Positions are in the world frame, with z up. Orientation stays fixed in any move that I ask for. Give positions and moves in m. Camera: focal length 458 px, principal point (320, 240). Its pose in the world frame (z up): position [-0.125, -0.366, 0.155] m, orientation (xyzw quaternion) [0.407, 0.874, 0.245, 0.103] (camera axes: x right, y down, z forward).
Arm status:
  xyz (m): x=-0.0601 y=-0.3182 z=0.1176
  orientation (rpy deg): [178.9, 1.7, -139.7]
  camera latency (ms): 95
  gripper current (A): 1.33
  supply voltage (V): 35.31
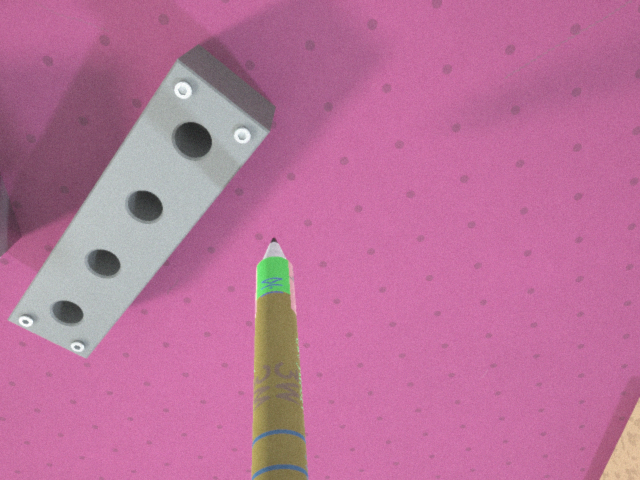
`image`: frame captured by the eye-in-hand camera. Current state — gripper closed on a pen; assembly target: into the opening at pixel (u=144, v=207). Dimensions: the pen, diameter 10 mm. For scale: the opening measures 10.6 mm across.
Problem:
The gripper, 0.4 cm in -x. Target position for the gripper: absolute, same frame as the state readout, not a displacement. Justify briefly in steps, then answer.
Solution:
Now at x=-0.0601 y=-0.3182 z=0.1176
Move by x=-0.0040 y=0.0000 z=0.0000
x: -0.0601 - 0.0040 = -0.0641
y: -0.3182 + 0.0000 = -0.3182
z: 0.1176 + 0.0000 = 0.1176
=> x=-0.0641 y=-0.3182 z=0.1176

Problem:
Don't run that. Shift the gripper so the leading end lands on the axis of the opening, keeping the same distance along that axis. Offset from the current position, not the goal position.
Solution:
x=0.0215 y=-0.0345 z=0.0000

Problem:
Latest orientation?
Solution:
[178.9, 1.7, -139.7]
